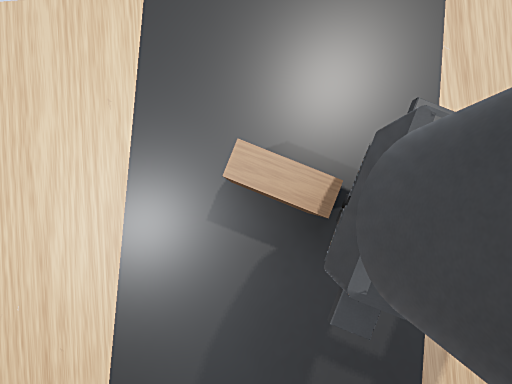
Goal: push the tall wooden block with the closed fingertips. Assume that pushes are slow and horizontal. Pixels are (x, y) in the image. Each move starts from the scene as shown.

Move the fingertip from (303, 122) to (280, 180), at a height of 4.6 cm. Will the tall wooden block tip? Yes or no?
Yes

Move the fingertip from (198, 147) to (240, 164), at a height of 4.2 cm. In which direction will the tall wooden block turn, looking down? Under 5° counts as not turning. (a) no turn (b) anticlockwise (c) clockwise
a

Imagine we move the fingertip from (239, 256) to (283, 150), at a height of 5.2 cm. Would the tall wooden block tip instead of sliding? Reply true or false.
true
